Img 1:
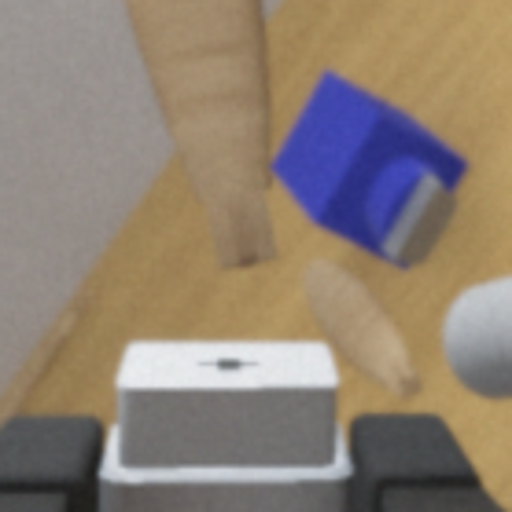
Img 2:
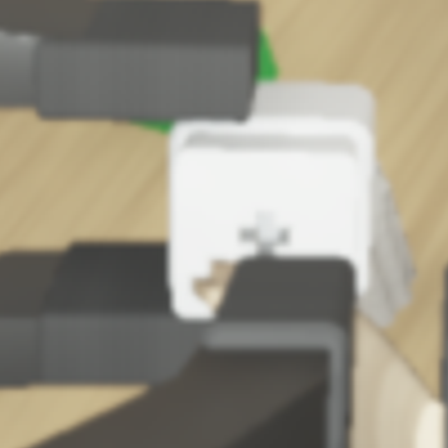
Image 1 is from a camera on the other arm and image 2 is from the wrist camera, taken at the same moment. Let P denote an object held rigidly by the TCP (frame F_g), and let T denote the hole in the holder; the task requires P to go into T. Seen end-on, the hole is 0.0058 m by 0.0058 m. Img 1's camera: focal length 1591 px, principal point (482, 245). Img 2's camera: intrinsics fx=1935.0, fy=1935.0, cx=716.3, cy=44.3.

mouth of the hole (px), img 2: (265, 235)
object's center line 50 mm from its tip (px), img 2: (336, 375)
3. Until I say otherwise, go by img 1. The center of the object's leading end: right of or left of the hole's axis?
right
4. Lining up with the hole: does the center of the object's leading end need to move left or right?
left
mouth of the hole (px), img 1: (228, 364)
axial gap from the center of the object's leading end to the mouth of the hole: 10 mm
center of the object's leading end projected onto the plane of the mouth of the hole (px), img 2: (226, 249)
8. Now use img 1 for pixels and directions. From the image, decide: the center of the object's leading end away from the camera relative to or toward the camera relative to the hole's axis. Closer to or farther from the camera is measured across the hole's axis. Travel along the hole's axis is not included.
toward
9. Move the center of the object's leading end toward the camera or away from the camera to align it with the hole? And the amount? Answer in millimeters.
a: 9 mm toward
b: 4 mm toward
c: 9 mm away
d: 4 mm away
d
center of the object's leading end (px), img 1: (248, 263)
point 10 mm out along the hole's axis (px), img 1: (230, 259)
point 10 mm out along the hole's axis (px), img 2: (257, 267)
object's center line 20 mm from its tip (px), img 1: (205, 54)
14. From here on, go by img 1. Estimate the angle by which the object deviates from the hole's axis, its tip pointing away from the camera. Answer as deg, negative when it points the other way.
-17
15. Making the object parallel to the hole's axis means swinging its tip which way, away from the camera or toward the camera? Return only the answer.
away
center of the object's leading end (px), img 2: (216, 282)
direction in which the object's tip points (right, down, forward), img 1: [0.22, 0.97, -0.12]
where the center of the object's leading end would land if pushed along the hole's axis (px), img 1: (247, 373)
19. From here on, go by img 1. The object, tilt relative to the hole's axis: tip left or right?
right
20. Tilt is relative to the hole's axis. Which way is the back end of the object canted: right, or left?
It's canted left.
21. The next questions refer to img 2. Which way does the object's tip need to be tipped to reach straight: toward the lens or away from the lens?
Toward the lens, by 16°.
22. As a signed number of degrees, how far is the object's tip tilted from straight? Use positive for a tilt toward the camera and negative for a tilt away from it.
-16°
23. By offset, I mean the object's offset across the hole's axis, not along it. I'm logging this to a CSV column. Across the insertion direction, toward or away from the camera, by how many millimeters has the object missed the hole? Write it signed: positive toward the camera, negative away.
-3
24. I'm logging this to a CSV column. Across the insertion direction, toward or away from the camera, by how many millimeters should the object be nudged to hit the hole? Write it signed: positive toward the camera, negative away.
3
